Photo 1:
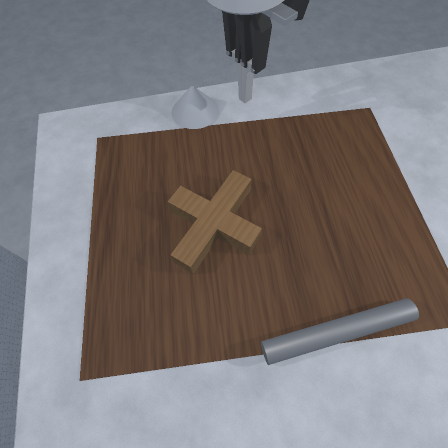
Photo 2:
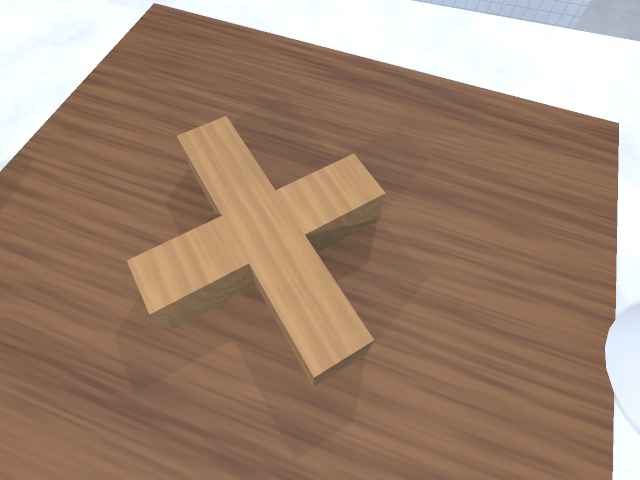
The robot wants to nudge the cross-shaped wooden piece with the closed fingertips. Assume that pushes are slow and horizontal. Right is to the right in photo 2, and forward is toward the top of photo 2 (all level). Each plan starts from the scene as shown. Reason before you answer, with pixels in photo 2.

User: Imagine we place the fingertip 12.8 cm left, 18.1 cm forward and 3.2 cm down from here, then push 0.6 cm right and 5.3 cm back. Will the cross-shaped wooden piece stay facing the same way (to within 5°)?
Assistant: Center of mass: [265, 238]
Path: [257, 108] to [262, 192]
The line of the push goes through the center of mass.
The fingertip meets that side 65° from head-on, so it slides along it, and the force ends up right of the center of mass.
That turns it counterclockwise.
Answer: No.

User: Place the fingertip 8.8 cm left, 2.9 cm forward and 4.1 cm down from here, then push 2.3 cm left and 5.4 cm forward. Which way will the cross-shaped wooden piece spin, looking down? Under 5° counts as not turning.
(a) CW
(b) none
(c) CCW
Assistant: Center of mass: [265, 238]
Path: [340, 428] to [283, 290]
Looking along the push, its line passes 0.1 cm left of the center of mass.
That leaves almost no lever to turn it.
Answer: b
